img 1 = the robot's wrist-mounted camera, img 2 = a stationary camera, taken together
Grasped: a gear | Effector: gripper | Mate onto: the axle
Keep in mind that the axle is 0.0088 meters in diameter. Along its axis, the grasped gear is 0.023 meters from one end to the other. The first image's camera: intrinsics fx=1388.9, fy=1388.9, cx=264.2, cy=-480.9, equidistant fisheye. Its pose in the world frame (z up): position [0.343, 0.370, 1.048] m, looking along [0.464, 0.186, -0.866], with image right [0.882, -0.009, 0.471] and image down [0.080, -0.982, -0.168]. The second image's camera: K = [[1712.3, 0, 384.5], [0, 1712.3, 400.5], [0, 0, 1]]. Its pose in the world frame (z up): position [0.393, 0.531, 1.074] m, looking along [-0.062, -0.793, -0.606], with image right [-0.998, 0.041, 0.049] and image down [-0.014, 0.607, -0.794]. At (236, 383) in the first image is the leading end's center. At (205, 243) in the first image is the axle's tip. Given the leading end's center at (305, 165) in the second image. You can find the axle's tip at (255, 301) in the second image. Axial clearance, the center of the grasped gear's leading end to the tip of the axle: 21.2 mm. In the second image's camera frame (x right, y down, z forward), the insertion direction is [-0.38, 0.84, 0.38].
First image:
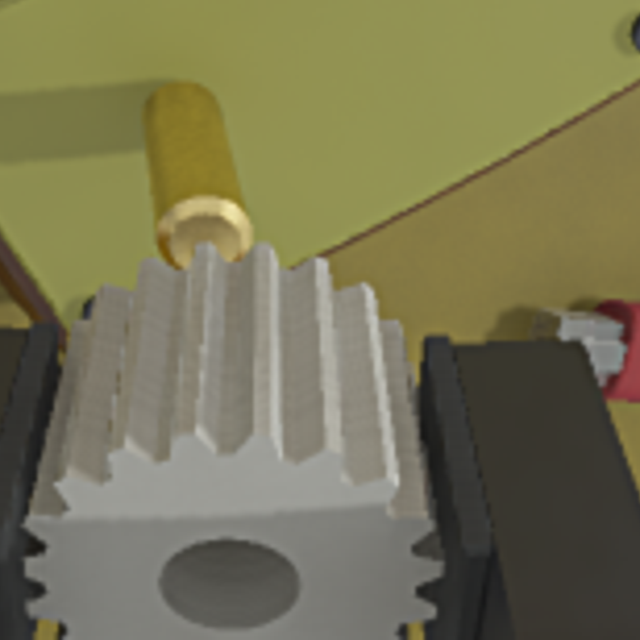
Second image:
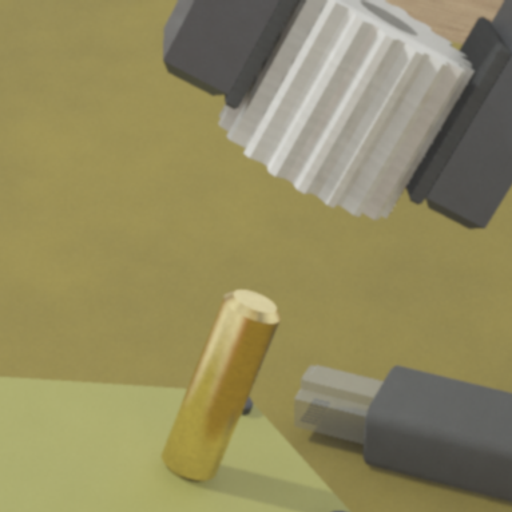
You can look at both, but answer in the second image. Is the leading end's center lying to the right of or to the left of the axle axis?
left
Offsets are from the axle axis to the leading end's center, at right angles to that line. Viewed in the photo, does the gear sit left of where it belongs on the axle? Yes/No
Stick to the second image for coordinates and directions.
Yes
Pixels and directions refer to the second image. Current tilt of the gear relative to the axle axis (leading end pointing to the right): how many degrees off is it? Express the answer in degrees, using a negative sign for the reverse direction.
-7
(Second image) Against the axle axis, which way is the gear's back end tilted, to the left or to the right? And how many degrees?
right, 7°
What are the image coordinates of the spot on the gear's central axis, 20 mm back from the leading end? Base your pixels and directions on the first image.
(230, 552)
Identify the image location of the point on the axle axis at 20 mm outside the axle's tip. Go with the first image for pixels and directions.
(229, 365)
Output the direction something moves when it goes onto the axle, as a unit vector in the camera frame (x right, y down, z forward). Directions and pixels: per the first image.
[-0.13, -0.01, 0.99]
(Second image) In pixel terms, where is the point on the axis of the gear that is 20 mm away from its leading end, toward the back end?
(376, 40)
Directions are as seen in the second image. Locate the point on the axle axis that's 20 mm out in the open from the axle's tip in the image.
(305, 176)
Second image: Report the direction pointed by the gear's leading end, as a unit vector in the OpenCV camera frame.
[-0.50, 0.80, 0.33]
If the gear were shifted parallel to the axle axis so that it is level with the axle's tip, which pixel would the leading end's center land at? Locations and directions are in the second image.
(251, 297)
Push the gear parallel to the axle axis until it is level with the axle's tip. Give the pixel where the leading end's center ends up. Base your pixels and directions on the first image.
(210, 252)
